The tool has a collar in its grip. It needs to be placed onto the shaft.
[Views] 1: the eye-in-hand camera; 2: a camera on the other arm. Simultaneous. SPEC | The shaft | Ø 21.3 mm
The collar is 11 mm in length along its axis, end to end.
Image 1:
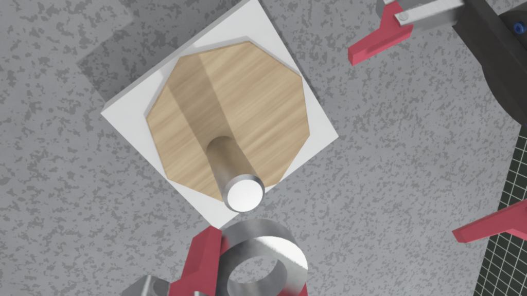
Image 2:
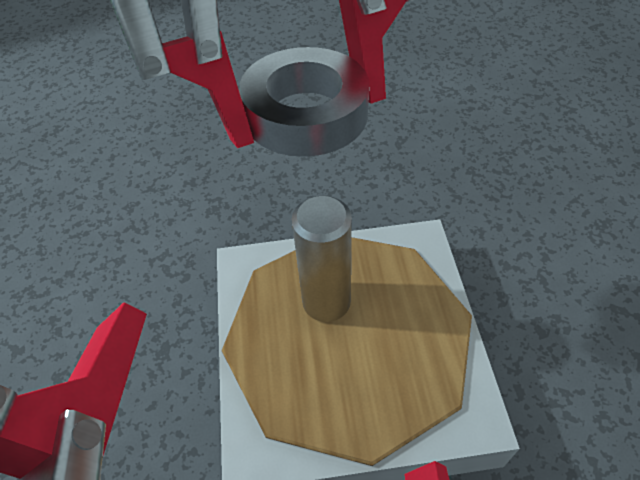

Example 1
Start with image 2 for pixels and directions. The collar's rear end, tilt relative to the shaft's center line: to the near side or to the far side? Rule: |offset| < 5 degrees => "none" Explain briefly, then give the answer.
If it were straight, the collar would be seen about 50° from end-on
It's seen about 52° from end-on
Its rear end leans 52 - 50 = 2° to the far side, so its leading end points to the near side
Answer: none
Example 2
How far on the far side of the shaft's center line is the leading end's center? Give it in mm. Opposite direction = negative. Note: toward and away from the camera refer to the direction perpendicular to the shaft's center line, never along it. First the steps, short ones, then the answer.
Image 2: leading end at [305, 115], shaft at [321, 214]
Image 1: leading end at [250, 260], shaft at [245, 195]
Let g be the gap along the axis, d the offset away from image 2's camera, and s the offset to the right in image 2
s ≈ -2.8 mm
In image 2 it looks 30.9 mm out along the axis: 0.63 g + 0.77 d + 0.01 s = 30.9
In image 1 it looks -9.4 mm across the axis (right is positive): -0.99 d - 0.13 s = -9.4
Solving: g = 37.0 mm, d = 9.9 mm
Answer: 9.9
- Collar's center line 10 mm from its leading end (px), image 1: [256, 278]
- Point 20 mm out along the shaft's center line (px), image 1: [256, 218]
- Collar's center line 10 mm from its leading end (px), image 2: [304, 87]
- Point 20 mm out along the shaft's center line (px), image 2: [319, 175]
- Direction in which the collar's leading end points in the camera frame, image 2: [0.03, 0.63, 0.77]
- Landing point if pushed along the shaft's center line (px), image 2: [312, 194]
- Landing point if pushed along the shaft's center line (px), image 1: [231, 211]
